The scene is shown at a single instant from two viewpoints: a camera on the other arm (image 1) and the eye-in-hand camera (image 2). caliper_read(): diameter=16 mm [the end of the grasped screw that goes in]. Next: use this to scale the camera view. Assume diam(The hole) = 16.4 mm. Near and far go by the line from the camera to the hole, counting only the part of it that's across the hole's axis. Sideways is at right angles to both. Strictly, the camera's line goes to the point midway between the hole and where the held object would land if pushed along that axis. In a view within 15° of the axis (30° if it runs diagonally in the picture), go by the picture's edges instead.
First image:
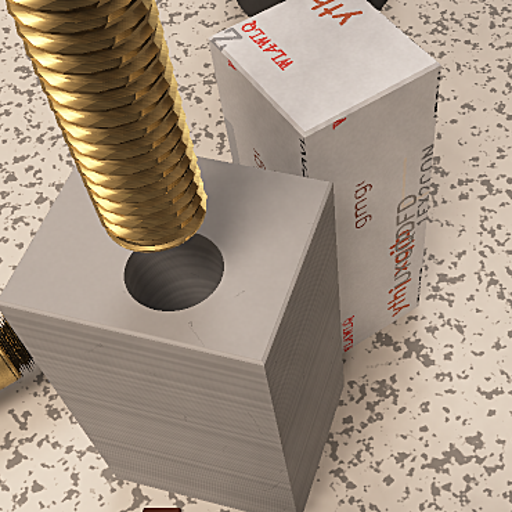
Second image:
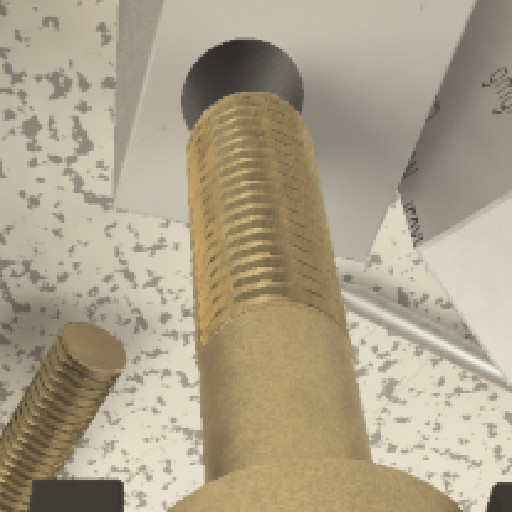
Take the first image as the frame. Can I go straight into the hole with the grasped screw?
Yes. It's lined up and straight, so slide it straight in.
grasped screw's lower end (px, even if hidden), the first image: (155, 213)
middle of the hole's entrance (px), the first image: (174, 269)
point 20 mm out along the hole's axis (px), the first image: (144, 182)
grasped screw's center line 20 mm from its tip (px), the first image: (118, 106)
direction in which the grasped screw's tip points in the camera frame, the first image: [0.03, 0.46, 0.89]
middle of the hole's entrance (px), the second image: (242, 99)
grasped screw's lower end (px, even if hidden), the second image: (248, 148)
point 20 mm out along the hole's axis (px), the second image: (251, 173)
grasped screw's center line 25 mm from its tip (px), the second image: (261, 254)
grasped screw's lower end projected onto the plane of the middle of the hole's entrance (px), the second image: (242, 100)
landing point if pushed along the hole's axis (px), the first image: (174, 269)

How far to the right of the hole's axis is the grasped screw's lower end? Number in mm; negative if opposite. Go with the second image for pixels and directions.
0.0
